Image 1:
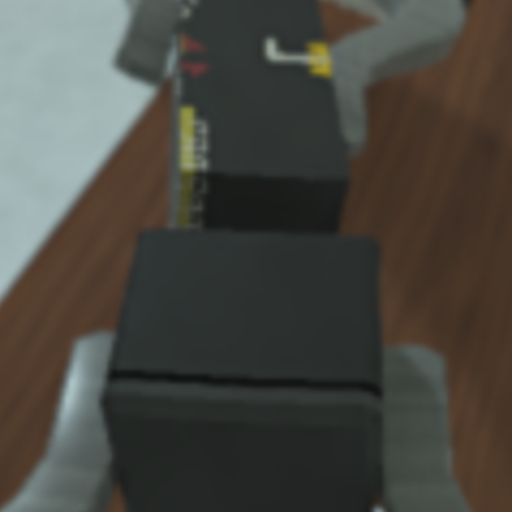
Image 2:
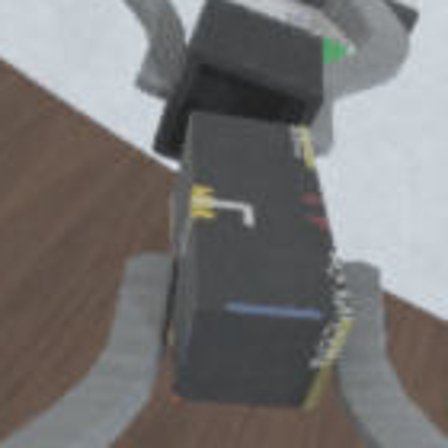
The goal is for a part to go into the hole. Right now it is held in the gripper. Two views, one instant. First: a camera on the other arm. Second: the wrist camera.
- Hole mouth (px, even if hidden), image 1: (261, 311)
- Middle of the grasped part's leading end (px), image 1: (257, 234)
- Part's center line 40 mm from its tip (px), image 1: (243, 47)
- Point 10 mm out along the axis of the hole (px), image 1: (267, 252)
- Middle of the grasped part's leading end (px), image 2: (237, 165)
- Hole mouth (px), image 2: (235, 126)
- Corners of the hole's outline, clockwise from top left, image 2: (201, 61), (309, 102), (266, 185), (164, 148)
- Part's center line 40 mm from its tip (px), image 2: (255, 333)
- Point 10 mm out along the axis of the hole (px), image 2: (230, 156)
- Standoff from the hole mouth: 13 mm
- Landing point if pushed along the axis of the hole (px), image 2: (243, 126)
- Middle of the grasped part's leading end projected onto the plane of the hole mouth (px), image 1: (248, 307)
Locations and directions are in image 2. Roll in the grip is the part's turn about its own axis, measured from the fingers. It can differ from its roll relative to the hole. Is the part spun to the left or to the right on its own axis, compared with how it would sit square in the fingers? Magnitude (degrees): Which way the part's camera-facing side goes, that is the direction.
Right, 14°
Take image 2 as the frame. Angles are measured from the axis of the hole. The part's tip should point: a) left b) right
b
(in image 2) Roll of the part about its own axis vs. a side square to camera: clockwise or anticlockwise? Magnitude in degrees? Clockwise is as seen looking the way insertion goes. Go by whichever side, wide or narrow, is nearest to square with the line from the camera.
Clockwise, 16°
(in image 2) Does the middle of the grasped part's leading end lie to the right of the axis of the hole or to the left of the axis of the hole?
Right
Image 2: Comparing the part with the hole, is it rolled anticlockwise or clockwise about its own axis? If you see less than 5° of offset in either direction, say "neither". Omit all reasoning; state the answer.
Anticlockwise
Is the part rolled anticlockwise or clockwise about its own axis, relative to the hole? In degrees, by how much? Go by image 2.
Anticlockwise, 8°
